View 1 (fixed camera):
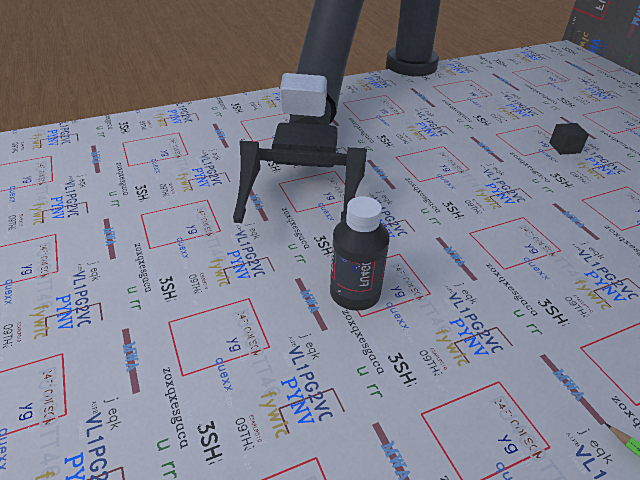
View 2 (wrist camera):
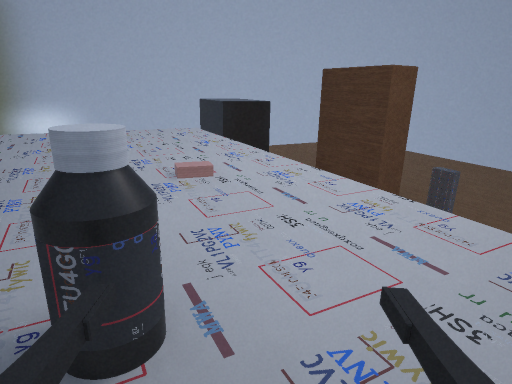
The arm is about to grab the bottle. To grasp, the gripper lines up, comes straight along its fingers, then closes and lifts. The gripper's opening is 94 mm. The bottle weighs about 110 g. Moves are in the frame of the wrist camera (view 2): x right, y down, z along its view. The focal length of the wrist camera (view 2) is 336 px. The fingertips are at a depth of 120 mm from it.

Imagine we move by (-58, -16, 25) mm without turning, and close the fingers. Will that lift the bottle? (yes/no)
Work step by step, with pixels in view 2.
Open fingertips: (5, 237) and (224, 240)
Their height above the table: 56 mm
Way in: clear.
The fingers overlap it by 20 mm from their tips.
Width at the pads: 46 mm
Once gripped, the pads press on it about 15° from head-on.
Weight: about 110 g
Center of mass: (104, 258)
The pads can hold that.
Answer: yes

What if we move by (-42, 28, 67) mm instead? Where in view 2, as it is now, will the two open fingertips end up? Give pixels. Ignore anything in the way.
(90, 306) and (260, 308)
